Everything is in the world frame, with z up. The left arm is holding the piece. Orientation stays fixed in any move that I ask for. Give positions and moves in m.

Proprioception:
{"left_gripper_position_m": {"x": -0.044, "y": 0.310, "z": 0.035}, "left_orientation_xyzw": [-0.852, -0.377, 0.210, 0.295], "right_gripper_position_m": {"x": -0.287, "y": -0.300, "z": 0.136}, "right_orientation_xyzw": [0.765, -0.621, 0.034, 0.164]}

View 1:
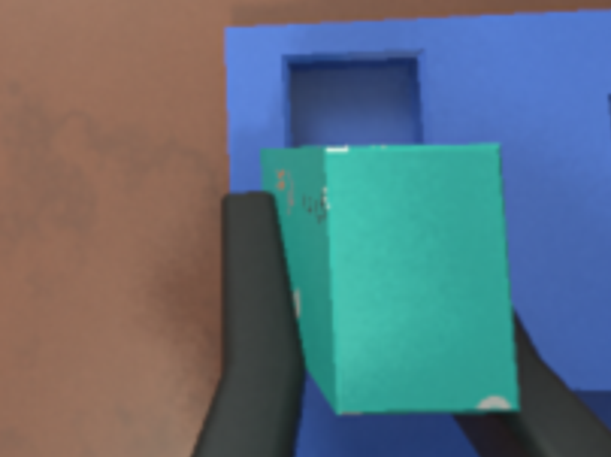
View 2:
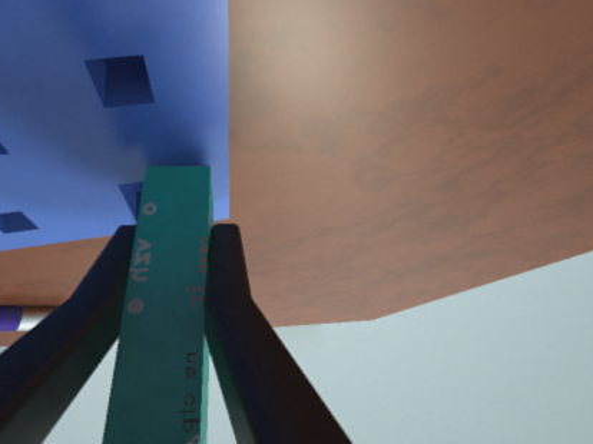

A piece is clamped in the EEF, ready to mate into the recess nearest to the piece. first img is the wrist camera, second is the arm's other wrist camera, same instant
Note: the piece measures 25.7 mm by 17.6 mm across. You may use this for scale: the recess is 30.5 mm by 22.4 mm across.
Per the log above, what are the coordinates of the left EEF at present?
{"x": -0.044, "y": 0.310, "z": 0.035}
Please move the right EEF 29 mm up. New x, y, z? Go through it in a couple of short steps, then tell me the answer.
Now at {"x": -0.287, "y": -0.300, "z": 0.136}
Move by {"x": 0.000, "y": 0.000, "z": 0.029}
x: -0.287 + 0.000 = -0.287
y: -0.300 + 0.000 = -0.300
z: 0.136 + 0.029 = 0.165
Answer: {"x": -0.287, "y": -0.300, "z": 0.165}
